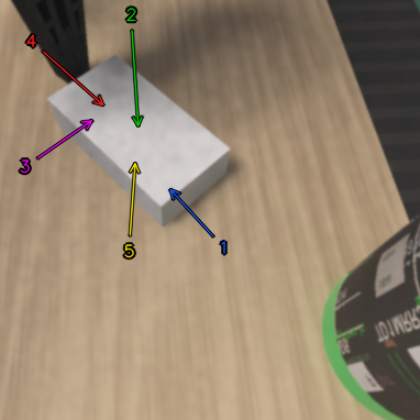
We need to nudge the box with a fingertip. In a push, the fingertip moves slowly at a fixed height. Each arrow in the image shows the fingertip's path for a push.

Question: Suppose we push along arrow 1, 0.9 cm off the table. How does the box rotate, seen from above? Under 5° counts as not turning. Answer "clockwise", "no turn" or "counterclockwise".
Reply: no turn
